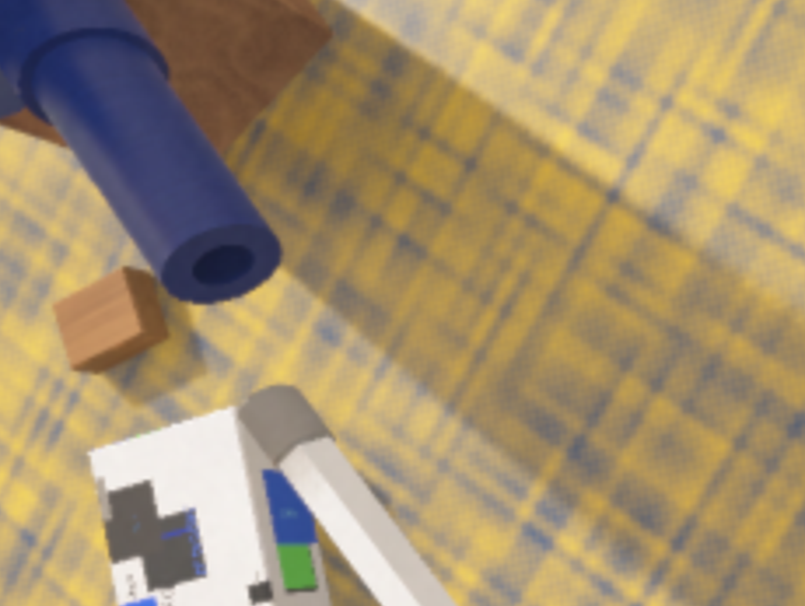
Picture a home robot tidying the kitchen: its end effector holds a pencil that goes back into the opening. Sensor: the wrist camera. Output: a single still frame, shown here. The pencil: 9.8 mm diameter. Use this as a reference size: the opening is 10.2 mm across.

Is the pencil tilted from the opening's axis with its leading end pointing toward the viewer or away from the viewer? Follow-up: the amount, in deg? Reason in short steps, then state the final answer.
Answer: Leading end at (266, 400)
30 mm back along its center line: (373, 543)
If it were straight, that would be at (366, 546)
The difference has a component of 0.2 px away from the viewer
At about 2.51 px/mm, that's 0.2 / 2.51 = 0.1 mm
Its back end leans asin(0.1 / 30) = 0° that way
=> 0 deg
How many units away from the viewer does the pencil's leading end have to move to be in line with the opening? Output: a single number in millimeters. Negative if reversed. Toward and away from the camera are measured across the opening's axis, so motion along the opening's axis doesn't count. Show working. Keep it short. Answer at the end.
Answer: Leading end at (266, 400), opening at (224, 265)
Gap along the axis ≈ 32.0 mm
Pushed straight in, it lands at (165, 252)
Its miss has a component of 35.9 px toward the viewer
Scale that way ≈ 4.03 px/mm
Offset = 35.9 / 4.03 = 8.9 mm
=> +8.9
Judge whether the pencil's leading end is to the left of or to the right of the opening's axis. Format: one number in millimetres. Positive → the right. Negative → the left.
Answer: -6.4
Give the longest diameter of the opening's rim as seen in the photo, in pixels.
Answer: 64
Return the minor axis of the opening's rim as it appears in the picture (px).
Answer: 38
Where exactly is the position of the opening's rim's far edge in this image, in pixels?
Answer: (234, 281)
